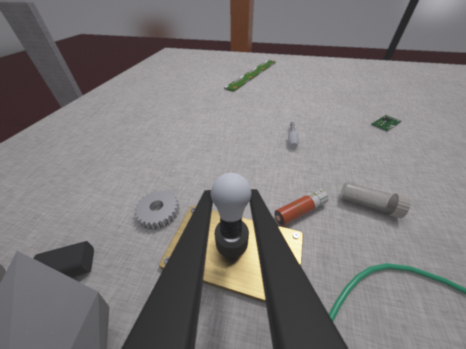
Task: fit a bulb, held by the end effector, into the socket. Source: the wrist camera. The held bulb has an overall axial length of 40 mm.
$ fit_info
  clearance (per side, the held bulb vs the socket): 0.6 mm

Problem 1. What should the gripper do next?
Swing the bulb's top 19 degrees toward the viewer, pivoting on its leading end. Shift the bulb 0.5 mm to the right and 11.1 mm away from the viewer. Then guide it straight in.
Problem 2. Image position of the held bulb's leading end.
(230, 232)
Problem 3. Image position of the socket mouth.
(231, 232)
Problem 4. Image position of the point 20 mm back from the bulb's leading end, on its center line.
(230, 205)
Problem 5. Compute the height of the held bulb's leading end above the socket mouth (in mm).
19.1
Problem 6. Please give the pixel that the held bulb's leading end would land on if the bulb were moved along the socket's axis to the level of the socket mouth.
(231, 246)
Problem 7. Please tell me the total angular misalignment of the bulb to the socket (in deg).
19
